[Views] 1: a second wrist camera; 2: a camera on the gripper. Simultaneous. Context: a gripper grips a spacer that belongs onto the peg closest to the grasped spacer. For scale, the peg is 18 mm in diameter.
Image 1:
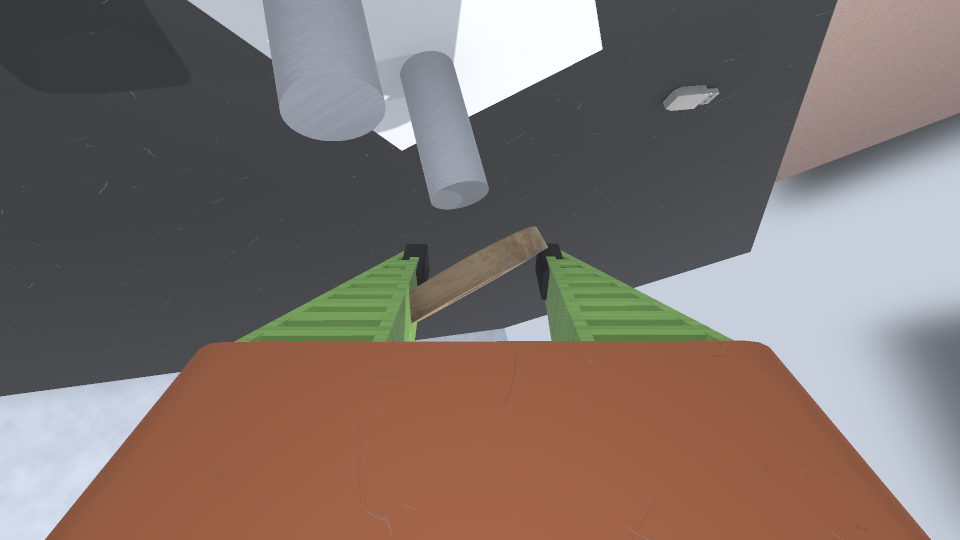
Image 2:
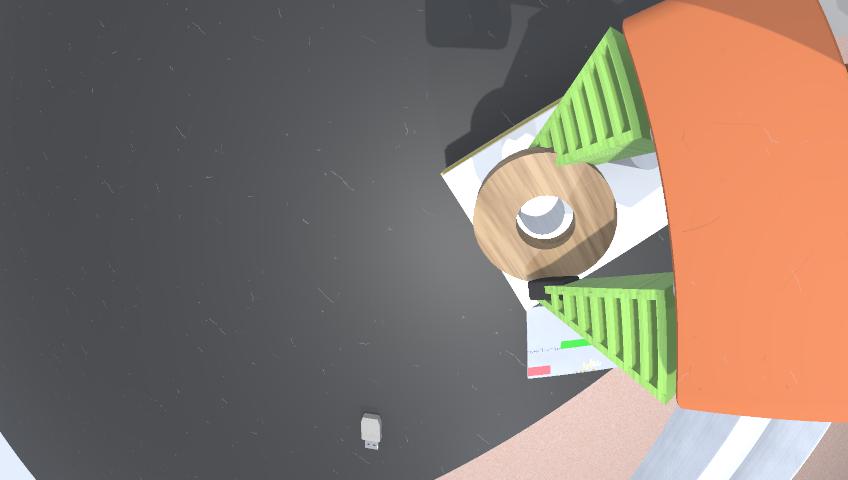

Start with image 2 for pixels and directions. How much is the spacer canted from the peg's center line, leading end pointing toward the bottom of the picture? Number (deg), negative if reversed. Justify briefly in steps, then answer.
Leading end at (544,213)
10 mm back along its center line: (546,228)
If it were straight, that would be at (550,219)
The difference has a component of 8.8 px toward the bottom of the picture
At about 3.12 px/mm, that's 8.8 / 3.12 = 2.8 mm
Its back end leans asin(2.8 / 10) = 16° that way, so its leading end points toward the top of the picture
So: -16

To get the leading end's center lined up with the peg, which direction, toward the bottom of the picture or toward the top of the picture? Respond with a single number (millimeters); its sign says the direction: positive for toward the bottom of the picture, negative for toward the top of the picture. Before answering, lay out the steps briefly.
Leading end at (544,213), peg at (543,212)
Gap along the axis ≈ 21.2 mm
Pushed straight on, it lands at (535,203)
Its miss has a component of 8.4 px toward the top of the picture
Scale that way ≈ 2.51 px/mm
Offset = 8.4 / 2.51 = 3.3 mm
So: 3.3

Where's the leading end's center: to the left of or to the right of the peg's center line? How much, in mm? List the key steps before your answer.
Leading end at (544,213), peg at (543,212)
Gap along the axis ≈ 21.2 mm
Pushed straight on, it lands at (535,203)
Its miss has a component of 8.5 px to the left
Scale that way ≈ 2.47 px/mm
Offset = 8.5 / 2.47 = 3.4 mm
So: Left, 3.4 mm
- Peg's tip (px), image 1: (460,196)
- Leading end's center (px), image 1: (464,267)
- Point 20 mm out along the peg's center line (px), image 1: (476,258)
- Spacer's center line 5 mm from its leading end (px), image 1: (473,282)
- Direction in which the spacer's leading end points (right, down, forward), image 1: [-0.49, -0.87, 0.06]
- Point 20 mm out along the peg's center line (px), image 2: (553,223)
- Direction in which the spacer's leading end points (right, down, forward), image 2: [0.22, -0.51, 0.83]
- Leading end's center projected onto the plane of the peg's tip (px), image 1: (448,202)
